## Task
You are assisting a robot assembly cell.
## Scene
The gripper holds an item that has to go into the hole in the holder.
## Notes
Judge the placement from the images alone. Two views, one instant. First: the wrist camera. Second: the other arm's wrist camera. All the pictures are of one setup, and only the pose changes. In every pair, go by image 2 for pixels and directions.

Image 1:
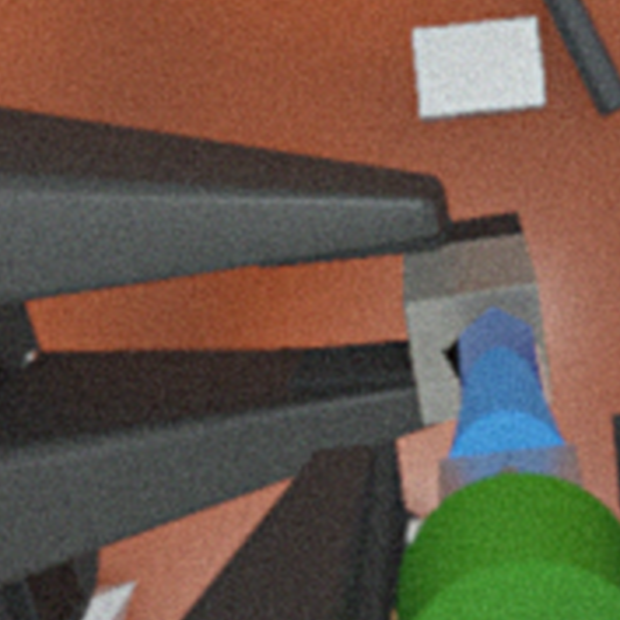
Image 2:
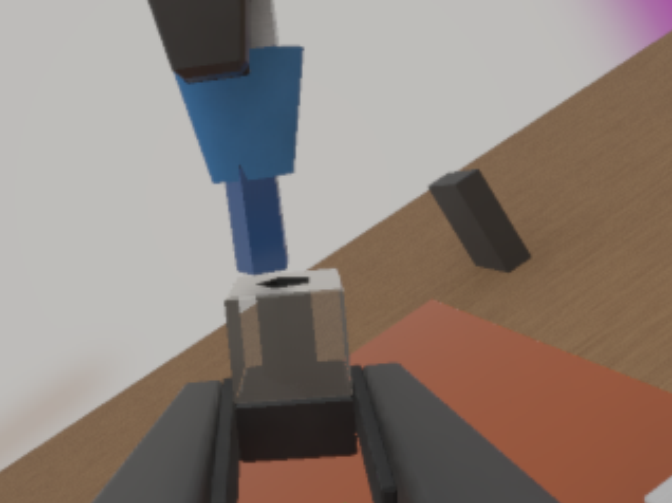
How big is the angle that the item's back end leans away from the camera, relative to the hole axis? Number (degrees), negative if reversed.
-2
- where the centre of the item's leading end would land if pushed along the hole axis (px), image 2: [266, 280]
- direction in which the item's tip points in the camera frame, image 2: [0.13, 0.99, 0.08]

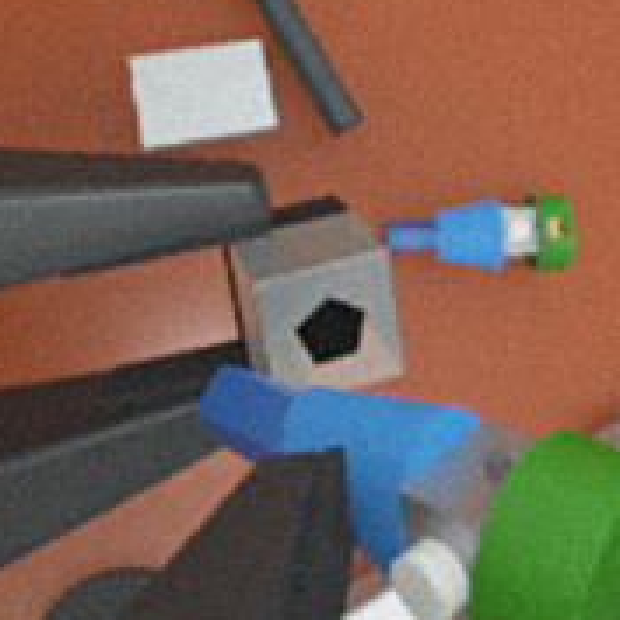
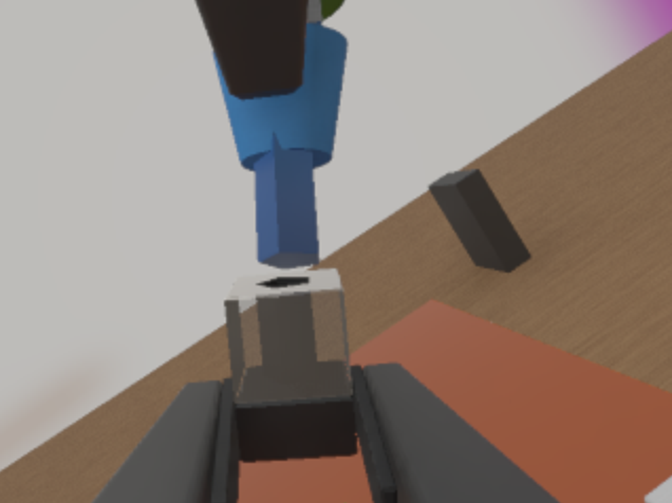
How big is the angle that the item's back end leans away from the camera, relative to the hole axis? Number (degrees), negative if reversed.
26
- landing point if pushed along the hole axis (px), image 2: [295, 301]
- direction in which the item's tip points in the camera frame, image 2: [0.04, 0.92, -0.39]

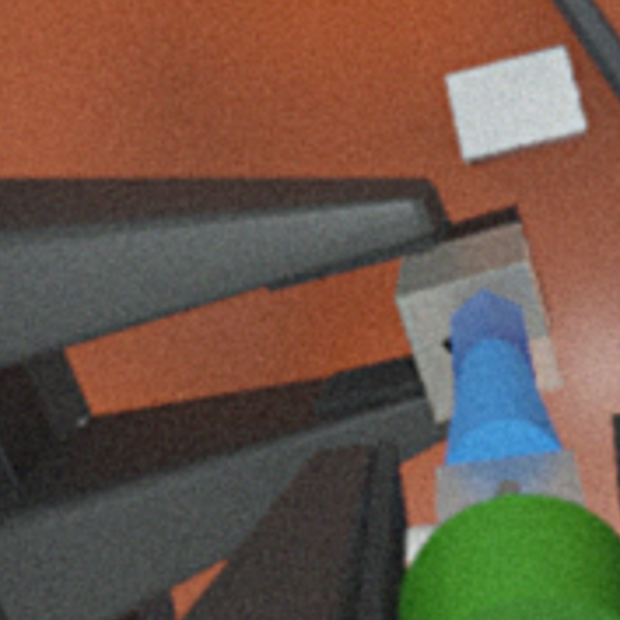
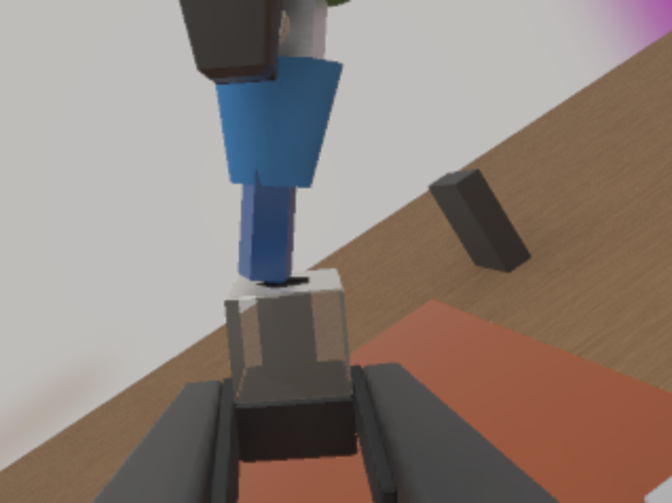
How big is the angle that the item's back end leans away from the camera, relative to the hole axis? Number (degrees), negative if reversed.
0
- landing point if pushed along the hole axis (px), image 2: [265, 281]
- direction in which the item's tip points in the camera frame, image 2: [-0.05, 1.00, 0.06]

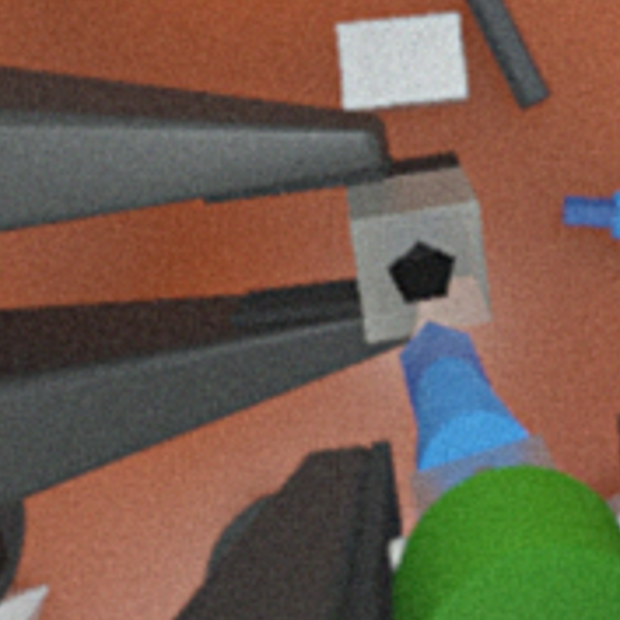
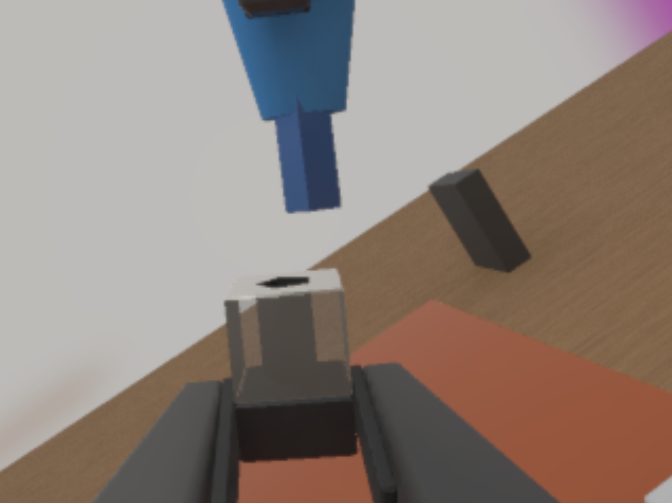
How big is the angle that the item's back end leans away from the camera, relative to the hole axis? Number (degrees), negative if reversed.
2
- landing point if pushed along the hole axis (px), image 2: [321, 279]
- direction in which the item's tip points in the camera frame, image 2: [0.12, 0.99, 0.01]

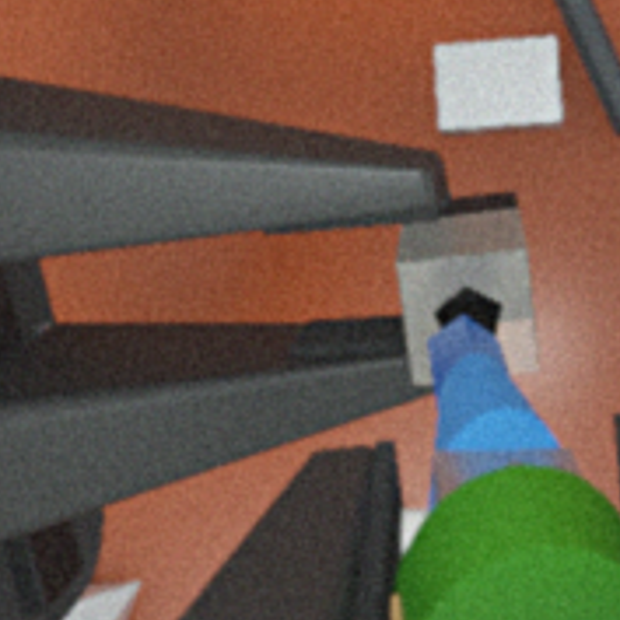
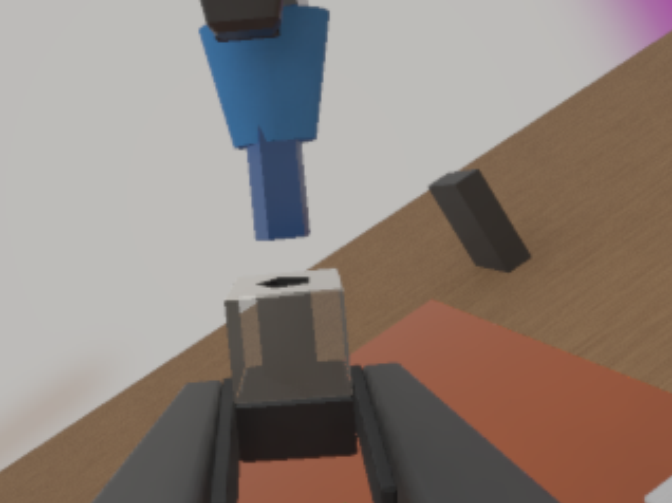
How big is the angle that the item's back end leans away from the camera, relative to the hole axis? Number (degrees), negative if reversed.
5
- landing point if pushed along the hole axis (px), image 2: [288, 283]
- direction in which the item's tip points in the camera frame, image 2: [0.09, 0.99, -0.04]

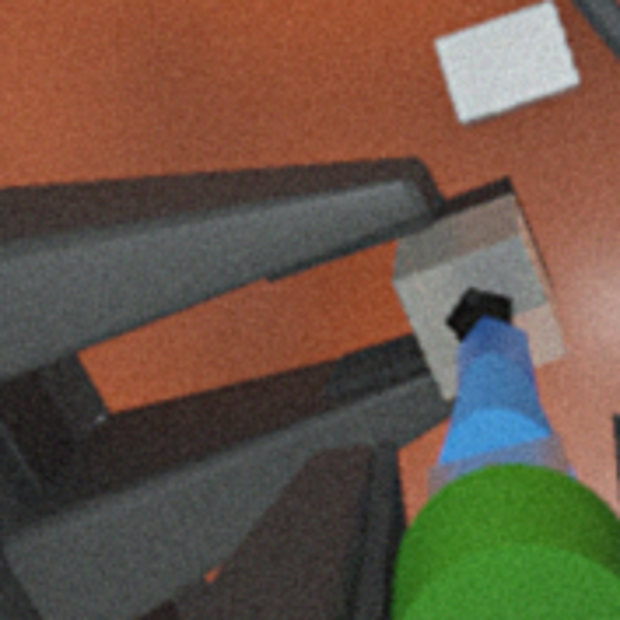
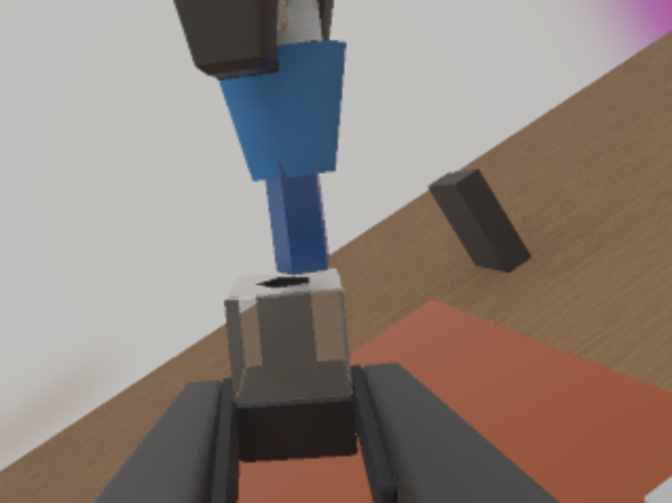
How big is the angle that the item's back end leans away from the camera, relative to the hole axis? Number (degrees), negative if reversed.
1
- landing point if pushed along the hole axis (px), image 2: [306, 279]
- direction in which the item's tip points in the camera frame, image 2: [0.12, 0.99, 0.03]
